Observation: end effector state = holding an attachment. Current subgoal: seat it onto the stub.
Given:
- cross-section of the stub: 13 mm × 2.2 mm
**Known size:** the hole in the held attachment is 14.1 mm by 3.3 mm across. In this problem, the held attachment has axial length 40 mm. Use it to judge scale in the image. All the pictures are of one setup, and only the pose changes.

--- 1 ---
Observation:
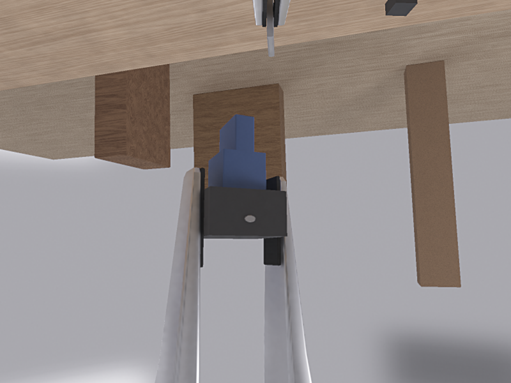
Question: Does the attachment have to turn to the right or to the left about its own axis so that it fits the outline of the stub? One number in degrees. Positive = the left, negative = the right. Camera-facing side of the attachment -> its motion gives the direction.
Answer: +27

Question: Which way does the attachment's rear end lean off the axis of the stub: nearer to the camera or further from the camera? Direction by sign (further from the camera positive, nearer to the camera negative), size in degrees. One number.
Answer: 0
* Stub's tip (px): (270, 48)
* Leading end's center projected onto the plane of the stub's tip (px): (235, 50)
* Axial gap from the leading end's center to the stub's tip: 28 mm

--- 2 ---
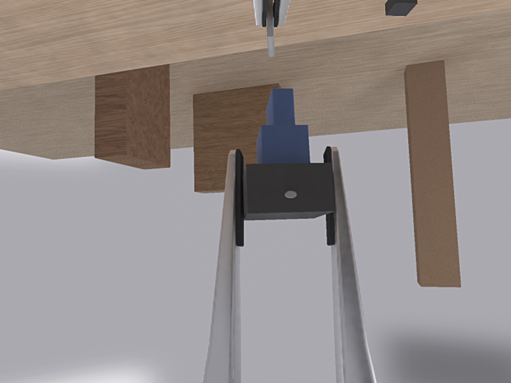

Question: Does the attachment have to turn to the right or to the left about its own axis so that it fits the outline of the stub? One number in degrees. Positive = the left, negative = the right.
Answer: +9

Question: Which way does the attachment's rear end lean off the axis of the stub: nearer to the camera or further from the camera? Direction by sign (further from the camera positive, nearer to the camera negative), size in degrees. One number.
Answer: 0
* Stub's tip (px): (270, 48)
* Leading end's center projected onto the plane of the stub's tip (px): (277, 40)
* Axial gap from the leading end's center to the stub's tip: 22 mm

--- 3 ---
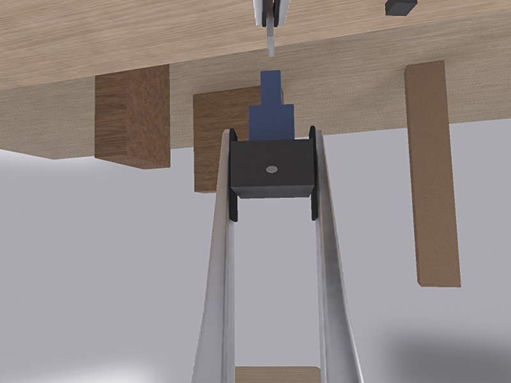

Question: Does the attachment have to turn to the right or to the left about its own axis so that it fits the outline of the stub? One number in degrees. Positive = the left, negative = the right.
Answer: 0

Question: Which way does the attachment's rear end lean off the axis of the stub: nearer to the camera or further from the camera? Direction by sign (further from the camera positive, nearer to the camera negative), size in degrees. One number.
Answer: 0
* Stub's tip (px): (270, 48)
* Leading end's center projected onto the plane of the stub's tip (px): (270, 48)
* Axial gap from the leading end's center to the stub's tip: 13 mm

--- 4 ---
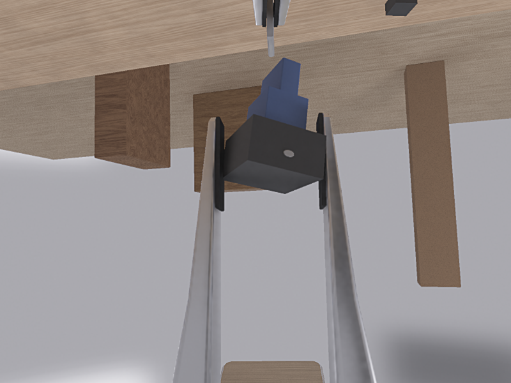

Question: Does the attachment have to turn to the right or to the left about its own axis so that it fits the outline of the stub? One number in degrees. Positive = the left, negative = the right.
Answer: +27

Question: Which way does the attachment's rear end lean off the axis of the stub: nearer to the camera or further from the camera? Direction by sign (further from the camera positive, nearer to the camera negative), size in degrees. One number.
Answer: -6
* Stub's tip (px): (270, 48)
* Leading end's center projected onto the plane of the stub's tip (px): (280, 47)
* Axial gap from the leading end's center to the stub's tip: 10 mm

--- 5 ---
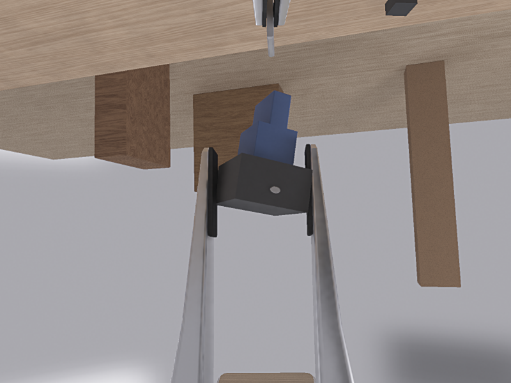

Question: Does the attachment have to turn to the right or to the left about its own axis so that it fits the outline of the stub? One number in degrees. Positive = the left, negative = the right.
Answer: +27

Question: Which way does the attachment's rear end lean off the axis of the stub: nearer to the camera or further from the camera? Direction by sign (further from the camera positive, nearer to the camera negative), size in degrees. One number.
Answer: -1
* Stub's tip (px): (270, 48)
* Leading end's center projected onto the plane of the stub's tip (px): (271, 54)
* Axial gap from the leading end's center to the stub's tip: 18 mm

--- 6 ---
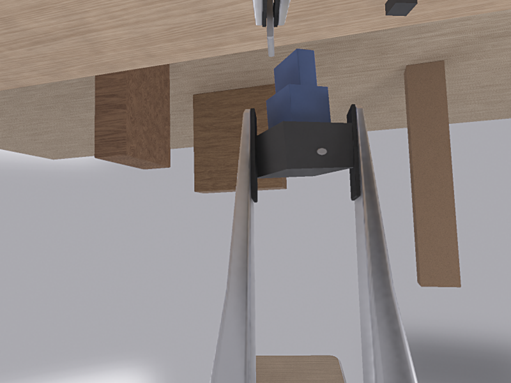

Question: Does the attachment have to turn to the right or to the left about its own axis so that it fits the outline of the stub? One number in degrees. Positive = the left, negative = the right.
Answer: +27

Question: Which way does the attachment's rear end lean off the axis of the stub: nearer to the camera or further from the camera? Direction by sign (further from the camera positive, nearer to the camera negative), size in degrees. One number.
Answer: +6
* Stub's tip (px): (270, 48)
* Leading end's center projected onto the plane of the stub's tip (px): (292, 42)
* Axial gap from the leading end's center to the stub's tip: 6 mm

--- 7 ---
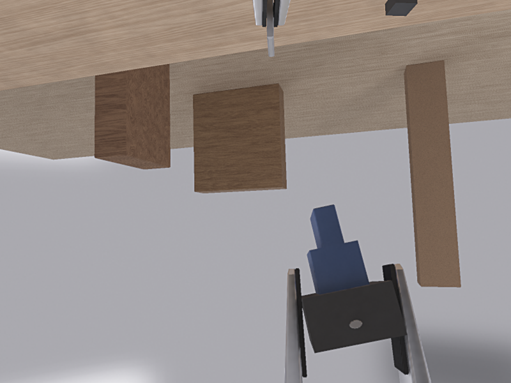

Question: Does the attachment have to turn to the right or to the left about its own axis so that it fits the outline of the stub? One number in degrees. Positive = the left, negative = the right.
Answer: 0

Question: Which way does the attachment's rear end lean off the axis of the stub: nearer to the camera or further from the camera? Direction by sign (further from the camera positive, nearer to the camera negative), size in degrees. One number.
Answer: -5
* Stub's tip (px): (270, 48)
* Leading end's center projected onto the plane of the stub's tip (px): (314, 45)
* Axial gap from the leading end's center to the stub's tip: 60 mm

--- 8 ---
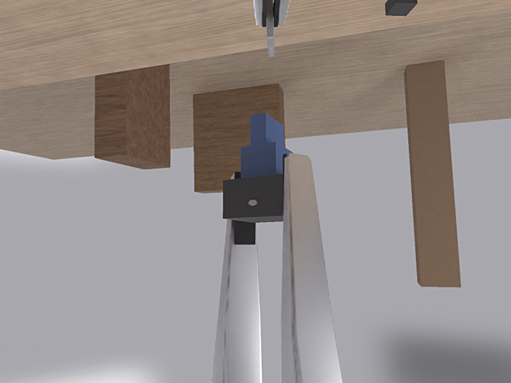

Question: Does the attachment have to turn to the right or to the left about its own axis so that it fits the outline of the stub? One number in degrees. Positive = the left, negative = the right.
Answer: -23

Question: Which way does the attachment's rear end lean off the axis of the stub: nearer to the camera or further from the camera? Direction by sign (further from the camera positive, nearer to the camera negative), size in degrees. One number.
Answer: 0
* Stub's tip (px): (270, 48)
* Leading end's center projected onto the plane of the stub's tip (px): (266, 73)
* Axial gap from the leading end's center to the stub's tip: 20 mm
